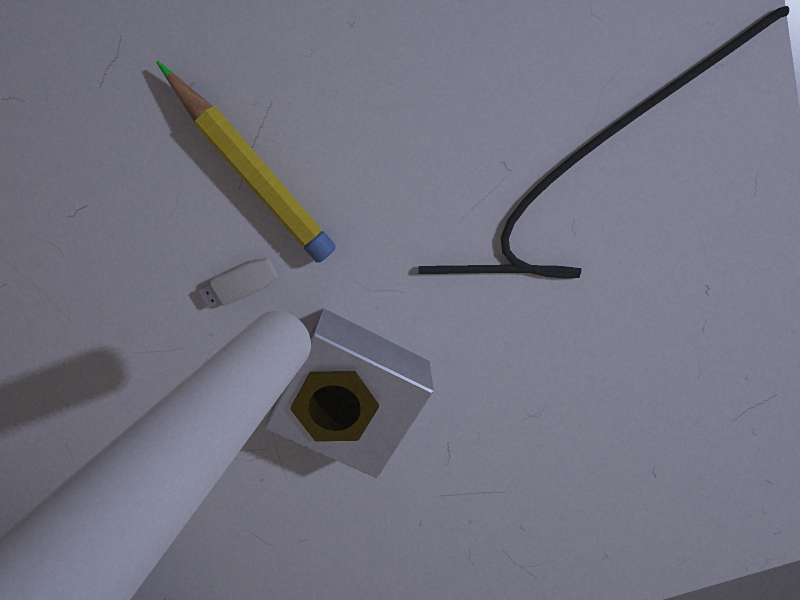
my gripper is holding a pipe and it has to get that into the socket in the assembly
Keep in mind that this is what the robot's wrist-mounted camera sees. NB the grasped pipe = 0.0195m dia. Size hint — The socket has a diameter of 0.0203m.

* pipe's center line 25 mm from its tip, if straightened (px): (259, 381)
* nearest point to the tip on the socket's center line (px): (324, 459)
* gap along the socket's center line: 32.1 mm
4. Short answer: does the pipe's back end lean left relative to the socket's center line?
yes
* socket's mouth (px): (334, 408)
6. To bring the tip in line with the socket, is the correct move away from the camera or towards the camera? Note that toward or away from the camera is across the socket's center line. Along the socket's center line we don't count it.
away
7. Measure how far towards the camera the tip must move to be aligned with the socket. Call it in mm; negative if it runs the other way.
-36.7
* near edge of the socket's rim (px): (341, 386)
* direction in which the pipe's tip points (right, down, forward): [0.14, -0.31, 0.94]
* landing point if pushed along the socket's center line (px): (298, 305)
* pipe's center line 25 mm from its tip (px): (246, 377)
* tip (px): (279, 341)
